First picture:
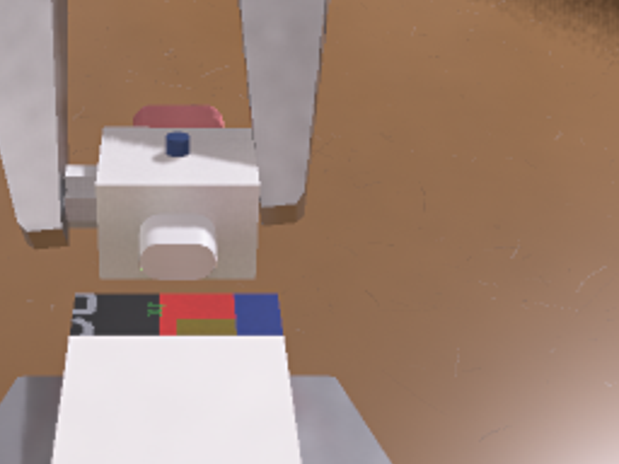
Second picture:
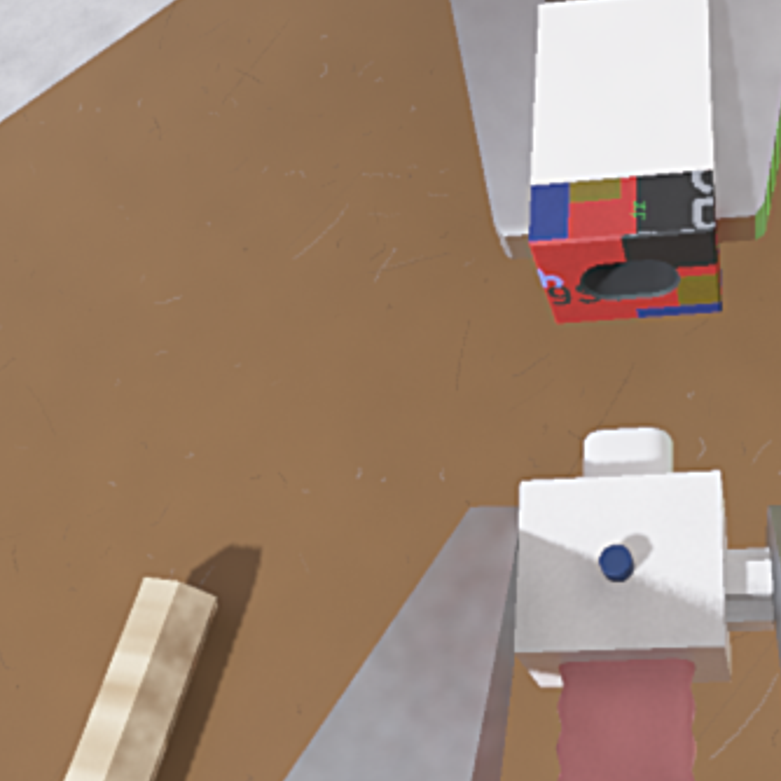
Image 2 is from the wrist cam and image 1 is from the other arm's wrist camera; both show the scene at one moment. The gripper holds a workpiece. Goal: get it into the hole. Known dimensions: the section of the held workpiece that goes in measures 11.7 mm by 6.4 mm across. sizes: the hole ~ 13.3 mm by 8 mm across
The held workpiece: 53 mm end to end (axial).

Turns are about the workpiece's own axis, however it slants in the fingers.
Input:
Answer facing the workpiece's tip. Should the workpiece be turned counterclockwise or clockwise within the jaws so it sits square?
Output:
Counterclockwise

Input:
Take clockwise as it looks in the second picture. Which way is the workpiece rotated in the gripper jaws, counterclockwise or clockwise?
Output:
Counterclockwise
